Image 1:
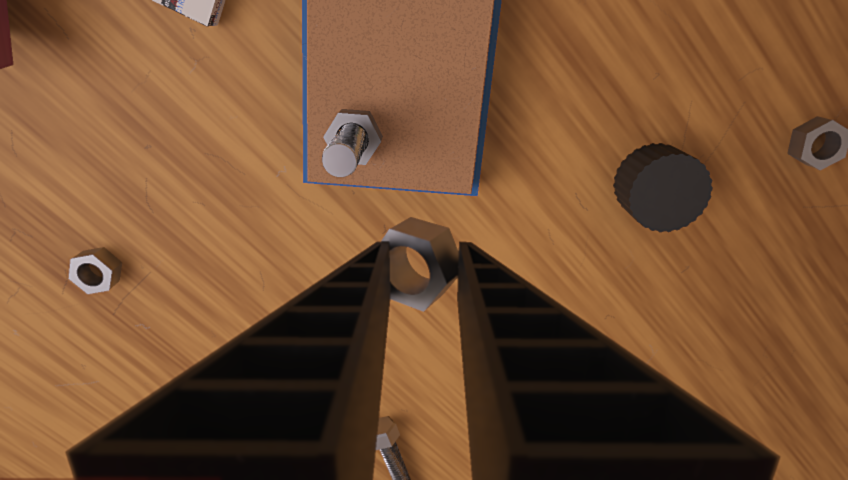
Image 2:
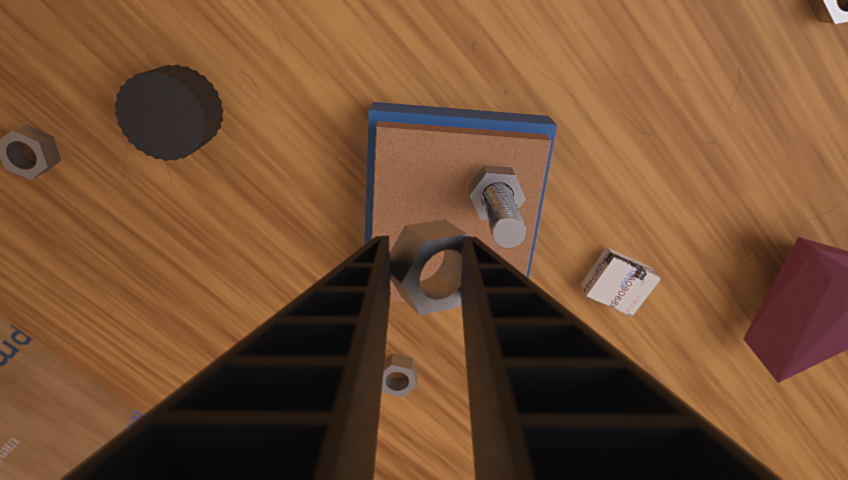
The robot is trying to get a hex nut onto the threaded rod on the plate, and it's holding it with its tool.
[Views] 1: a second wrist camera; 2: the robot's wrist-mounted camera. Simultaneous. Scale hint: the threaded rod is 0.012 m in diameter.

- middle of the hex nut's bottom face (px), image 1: (427, 255)
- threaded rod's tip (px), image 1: (339, 160)
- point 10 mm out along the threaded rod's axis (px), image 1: (334, 168)
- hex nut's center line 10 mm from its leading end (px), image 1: (407, 270)
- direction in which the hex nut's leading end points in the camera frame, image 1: [0.50, -0.33, 0.80]
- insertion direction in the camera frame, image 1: [0.00, -0.38, 0.92]
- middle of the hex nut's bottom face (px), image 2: (422, 257)
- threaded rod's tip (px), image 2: (509, 233)
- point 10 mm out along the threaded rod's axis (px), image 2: (513, 246)
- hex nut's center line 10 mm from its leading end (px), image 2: (443, 274)
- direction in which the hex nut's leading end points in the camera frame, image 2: [-0.49, -0.37, 0.79]
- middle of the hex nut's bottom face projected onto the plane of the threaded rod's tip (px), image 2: (423, 194)
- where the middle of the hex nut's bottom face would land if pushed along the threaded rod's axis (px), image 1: (427, 201)
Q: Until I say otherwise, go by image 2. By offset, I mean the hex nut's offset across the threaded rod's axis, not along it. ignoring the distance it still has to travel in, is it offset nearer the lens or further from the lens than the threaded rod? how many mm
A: nearer the lens, 19.0 mm
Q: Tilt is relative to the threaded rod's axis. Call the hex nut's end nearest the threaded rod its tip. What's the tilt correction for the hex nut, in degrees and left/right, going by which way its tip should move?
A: 29° right
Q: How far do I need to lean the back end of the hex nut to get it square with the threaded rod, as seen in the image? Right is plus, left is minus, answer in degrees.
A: -29°
